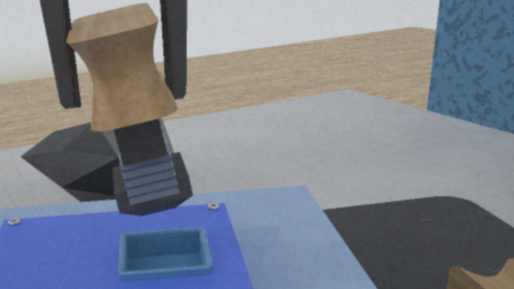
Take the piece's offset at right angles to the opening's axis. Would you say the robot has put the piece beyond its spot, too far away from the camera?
Yes
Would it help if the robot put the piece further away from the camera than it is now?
No
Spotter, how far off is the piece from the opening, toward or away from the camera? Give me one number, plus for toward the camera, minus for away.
-7 mm
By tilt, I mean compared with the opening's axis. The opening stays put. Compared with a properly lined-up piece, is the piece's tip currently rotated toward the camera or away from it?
The tip is rotated 2° away from the camera.
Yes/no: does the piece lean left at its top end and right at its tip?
yes
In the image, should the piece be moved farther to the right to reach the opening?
Yes
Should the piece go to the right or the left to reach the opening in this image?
The right
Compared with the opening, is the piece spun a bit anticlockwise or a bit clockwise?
anticlockwise
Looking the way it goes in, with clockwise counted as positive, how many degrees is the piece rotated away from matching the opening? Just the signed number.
-3
